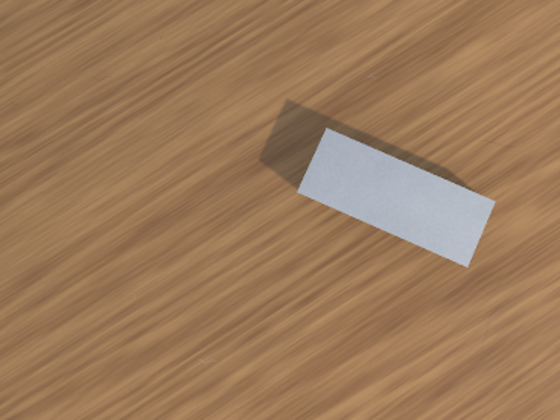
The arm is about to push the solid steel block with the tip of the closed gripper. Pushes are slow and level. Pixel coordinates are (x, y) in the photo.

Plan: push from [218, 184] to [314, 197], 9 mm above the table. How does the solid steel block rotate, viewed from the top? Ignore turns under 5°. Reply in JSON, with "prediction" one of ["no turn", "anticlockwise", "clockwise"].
{"prediction": "no turn"}
